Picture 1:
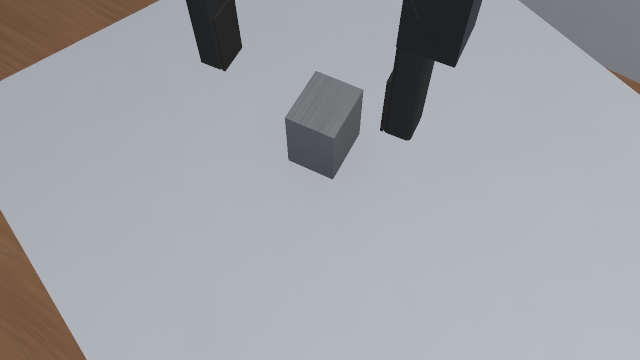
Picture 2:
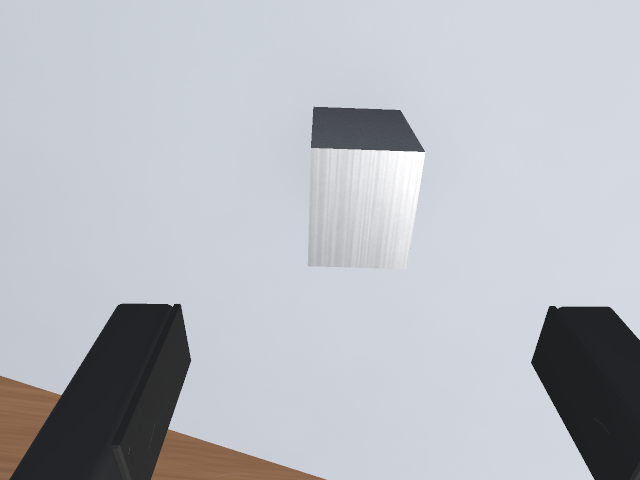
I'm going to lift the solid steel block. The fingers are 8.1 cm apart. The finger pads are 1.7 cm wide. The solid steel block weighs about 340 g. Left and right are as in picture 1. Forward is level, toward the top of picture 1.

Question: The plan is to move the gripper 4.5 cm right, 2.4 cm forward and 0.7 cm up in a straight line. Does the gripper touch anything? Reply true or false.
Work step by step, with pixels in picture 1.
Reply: Path of the gripper's tip: (308, 87) to (400, 38)
Height above the table: 7.3 cm to 8.0 cm
Nothing is in the way.
Answer: false
